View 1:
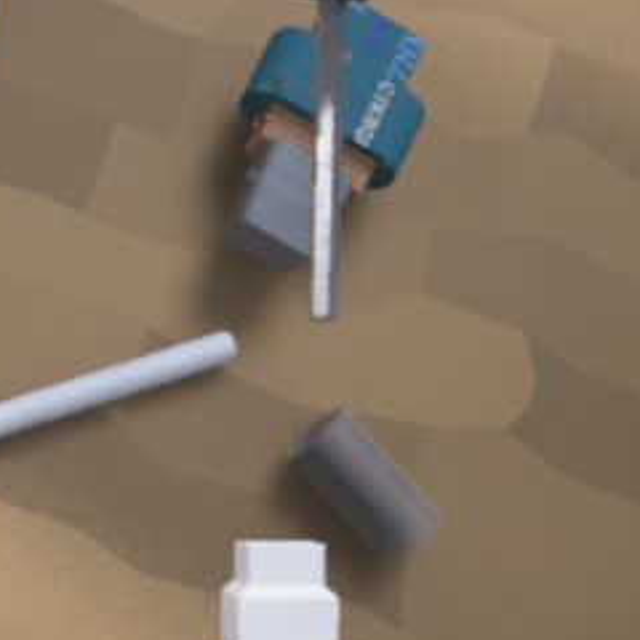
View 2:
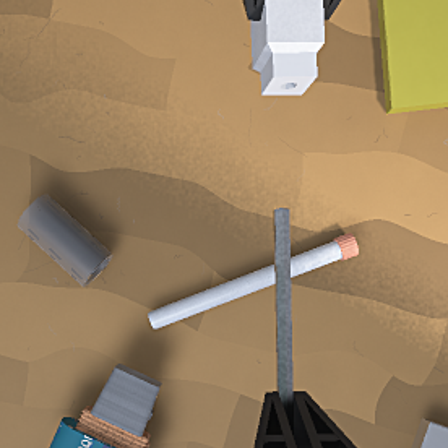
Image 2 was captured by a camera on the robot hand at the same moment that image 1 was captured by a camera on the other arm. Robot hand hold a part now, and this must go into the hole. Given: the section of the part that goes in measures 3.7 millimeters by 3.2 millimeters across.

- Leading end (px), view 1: [322, 319]
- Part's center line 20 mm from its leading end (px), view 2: [283, 299]
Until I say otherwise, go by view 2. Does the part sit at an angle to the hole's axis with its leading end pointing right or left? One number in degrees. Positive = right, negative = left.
1
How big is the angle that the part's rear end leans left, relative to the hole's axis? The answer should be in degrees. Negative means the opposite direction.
1
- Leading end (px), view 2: [281, 209]
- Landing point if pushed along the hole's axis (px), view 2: [275, 78]
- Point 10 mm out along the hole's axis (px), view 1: [279, 469]
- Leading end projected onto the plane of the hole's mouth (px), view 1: [318, 544]
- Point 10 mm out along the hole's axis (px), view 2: [290, 129]
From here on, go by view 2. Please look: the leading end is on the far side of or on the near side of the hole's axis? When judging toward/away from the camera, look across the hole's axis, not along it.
Near side
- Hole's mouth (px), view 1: [278, 542]
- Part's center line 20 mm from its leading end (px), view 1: [327, 163]
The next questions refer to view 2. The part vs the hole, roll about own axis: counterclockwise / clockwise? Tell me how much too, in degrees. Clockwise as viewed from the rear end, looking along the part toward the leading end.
Hard to tell from this view: probably between 7° clockwise and 38° counterclockwise. A closer look or another angle would help.
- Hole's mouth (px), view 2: [288, 86]
